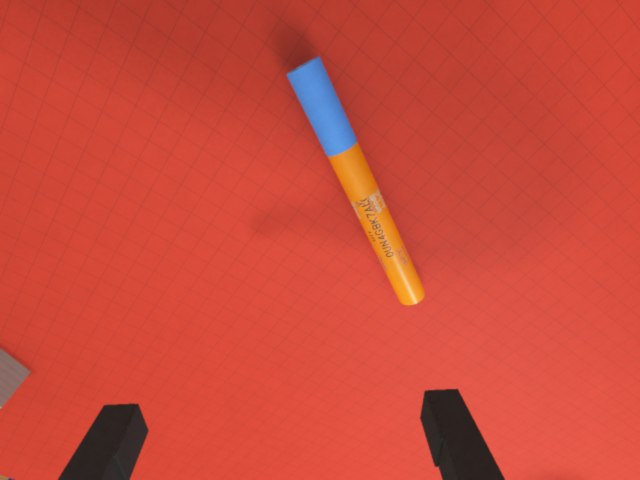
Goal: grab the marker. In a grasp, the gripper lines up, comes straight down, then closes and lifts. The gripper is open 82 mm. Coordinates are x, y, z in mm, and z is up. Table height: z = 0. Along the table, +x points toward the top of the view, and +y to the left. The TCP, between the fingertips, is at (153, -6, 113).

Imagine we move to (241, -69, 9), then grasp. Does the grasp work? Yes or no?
No
